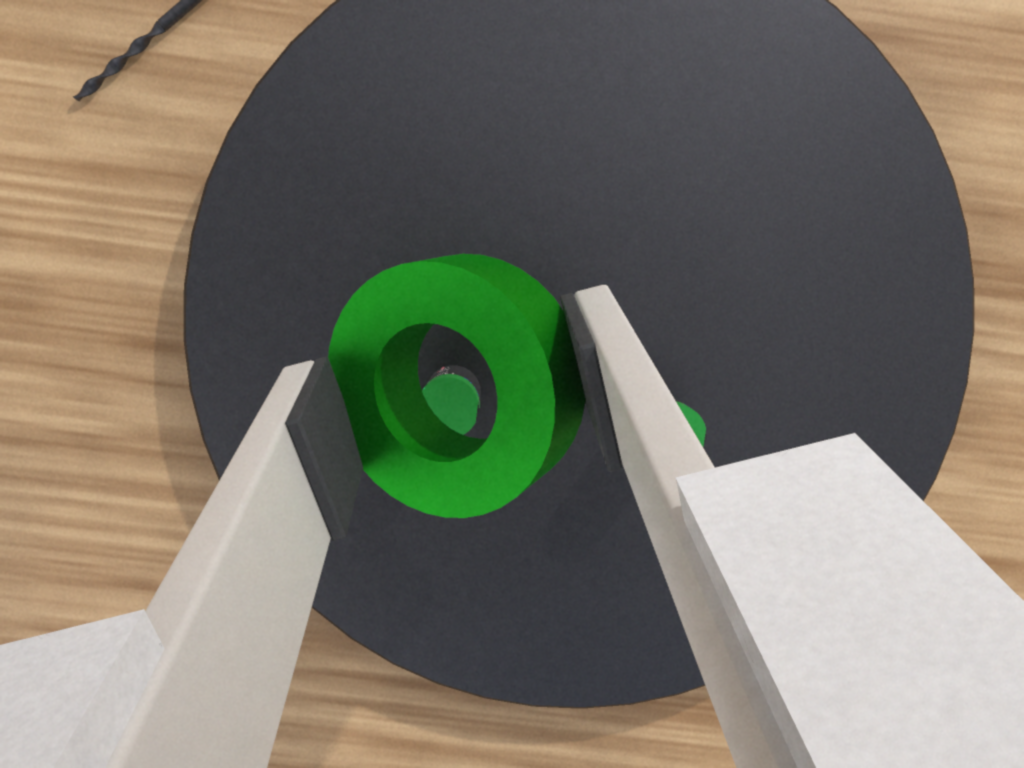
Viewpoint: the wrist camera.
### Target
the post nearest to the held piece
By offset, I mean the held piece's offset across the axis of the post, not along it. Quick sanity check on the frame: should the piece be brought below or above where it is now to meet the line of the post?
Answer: Below

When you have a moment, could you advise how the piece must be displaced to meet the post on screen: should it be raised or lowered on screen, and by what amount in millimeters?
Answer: Lowered, 9.1 mm

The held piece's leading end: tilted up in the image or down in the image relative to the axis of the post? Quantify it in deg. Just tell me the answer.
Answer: 6.6° up

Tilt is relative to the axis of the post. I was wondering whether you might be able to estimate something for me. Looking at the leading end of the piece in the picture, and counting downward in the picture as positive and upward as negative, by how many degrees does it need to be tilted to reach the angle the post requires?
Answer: +6.6°

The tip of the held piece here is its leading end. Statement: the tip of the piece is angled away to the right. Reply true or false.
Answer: true
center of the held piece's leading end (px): x=473, y=375
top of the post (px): x=447, y=408
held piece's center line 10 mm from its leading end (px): x=447, y=387
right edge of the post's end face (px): x=478, y=408
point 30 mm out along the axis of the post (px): x=438, y=434
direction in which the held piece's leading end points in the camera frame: [0.43, -0.23, 0.87]

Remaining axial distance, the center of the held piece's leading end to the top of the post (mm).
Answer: Can't tell exactly from nearly end-on: roughly 15 to 33 mm. A side view would settle it.
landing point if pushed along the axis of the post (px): x=476, y=365
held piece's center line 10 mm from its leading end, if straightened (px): x=472, y=381
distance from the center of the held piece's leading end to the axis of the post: 10.9 mm
